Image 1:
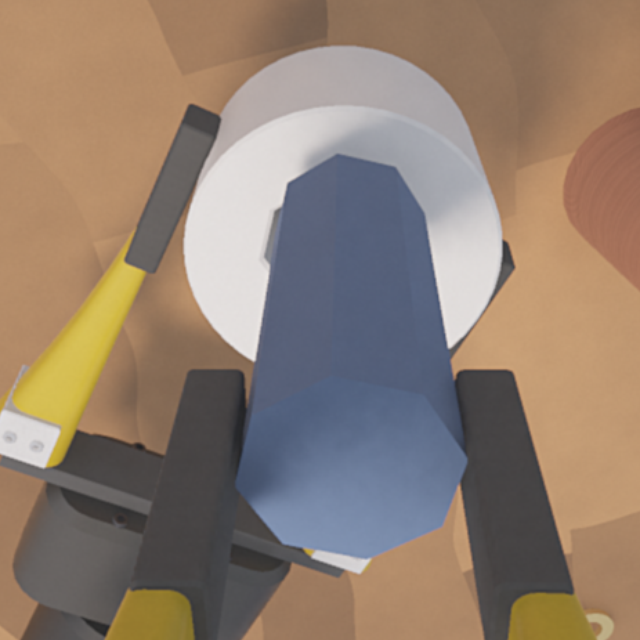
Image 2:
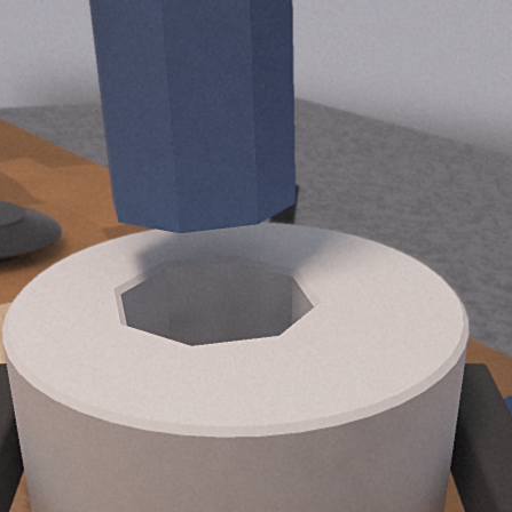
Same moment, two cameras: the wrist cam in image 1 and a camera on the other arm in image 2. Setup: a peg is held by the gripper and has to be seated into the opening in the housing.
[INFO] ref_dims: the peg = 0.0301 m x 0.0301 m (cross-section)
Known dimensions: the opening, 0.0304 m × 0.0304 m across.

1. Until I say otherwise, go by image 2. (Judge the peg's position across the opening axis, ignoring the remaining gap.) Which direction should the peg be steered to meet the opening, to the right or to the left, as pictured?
It should be steered to the right.
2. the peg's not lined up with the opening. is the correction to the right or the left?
to the right
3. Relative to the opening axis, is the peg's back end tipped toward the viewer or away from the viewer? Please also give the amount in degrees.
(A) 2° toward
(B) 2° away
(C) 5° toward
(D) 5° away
B
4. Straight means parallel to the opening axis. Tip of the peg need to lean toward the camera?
No
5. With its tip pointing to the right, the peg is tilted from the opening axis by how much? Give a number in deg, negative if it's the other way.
2
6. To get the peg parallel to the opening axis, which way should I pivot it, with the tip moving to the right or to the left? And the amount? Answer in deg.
2° left
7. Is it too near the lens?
No
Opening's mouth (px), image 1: x=332, y=249
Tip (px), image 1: x=349, y=224
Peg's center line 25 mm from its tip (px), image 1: x=349, y=279
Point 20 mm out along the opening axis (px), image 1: x=333, y=293
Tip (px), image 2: x=202, y=201
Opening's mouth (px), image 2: x=215, y=295
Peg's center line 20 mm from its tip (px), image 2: x=194, y=83
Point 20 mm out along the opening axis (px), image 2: x=212, y=178
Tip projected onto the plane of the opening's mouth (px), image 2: x=204, y=264
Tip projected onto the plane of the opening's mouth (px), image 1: x=348, y=200
